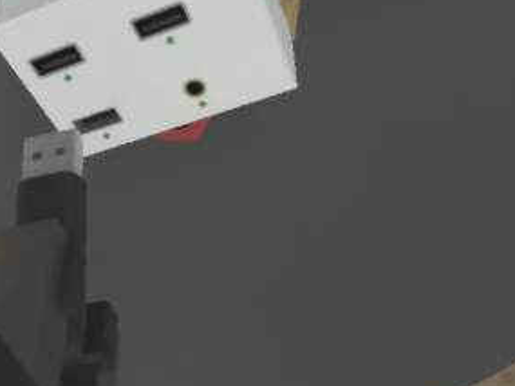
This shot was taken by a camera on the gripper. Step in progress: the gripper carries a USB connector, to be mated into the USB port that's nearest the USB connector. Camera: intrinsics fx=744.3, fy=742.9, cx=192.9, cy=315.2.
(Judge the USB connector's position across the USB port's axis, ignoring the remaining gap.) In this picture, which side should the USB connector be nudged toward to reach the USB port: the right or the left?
It should be nudged toward the left.

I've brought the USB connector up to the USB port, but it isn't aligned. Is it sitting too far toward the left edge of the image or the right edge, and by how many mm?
The right edge, 2.3 mm

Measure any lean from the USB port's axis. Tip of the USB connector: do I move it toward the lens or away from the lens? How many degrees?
Away from the lens, 8°

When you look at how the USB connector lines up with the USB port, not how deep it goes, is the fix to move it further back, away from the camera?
Yes

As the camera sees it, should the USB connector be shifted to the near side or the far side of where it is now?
the far side

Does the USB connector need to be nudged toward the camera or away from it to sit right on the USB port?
Away from it

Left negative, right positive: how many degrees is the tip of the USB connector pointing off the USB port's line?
-6°

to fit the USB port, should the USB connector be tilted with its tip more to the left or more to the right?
right

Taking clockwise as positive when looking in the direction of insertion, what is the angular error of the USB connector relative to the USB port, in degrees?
8°

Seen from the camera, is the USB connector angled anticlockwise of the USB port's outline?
No
